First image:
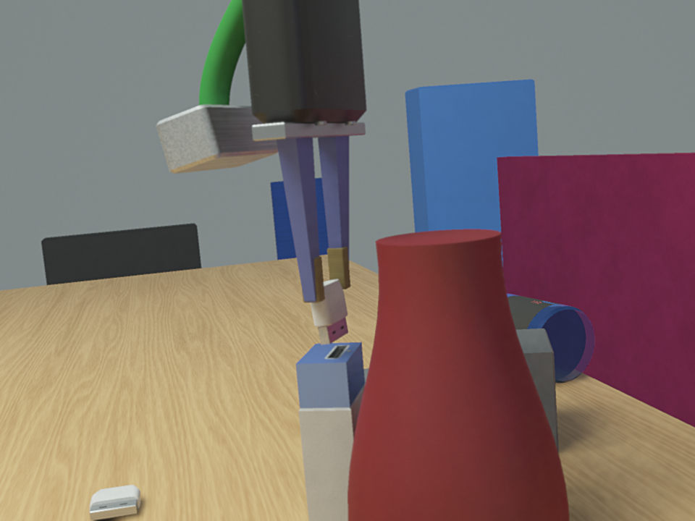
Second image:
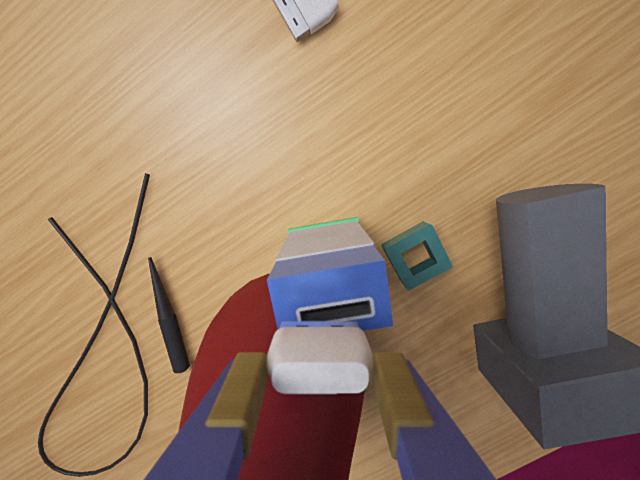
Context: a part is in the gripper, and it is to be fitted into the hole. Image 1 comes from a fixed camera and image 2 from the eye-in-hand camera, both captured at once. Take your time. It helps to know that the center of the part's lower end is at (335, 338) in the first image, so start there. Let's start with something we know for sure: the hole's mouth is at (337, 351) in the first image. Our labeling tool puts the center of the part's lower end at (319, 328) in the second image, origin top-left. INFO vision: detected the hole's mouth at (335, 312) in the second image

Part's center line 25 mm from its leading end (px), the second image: (320, 377)
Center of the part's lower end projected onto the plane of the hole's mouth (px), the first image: (336, 354)
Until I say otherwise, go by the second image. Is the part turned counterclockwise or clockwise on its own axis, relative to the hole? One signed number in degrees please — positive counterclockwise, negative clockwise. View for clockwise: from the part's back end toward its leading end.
-10
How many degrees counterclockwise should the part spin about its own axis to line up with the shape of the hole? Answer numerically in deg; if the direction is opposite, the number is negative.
10
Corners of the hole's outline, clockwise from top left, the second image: (299, 311), (369, 299), (371, 313), (301, 324)
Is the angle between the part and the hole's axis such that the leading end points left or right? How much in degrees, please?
Left, 1 degree
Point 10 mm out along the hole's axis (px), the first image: (335, 330)
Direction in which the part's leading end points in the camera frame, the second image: [-0.01, -0.11, 0.99]
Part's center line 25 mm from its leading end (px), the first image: (324, 284)
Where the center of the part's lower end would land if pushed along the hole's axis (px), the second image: (319, 316)
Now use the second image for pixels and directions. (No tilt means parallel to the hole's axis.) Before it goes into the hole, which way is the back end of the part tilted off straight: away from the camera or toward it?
The back end is tilted 6° toward the camera.
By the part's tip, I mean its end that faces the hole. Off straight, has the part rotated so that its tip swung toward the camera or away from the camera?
Away from the camera
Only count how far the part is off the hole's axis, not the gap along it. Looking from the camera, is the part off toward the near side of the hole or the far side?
Far side
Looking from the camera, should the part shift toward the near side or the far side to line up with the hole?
Near side
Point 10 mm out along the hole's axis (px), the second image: (337, 328)
